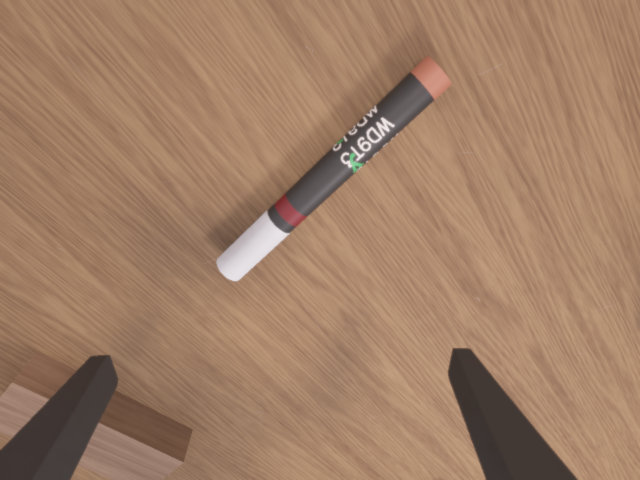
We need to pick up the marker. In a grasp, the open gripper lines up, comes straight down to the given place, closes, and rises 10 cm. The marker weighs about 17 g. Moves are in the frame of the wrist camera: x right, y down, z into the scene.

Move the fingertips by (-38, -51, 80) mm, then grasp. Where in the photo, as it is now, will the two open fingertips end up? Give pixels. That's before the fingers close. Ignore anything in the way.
(119, 218) and (327, 215)

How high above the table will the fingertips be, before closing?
4 mm

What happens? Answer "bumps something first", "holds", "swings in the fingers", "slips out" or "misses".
holds
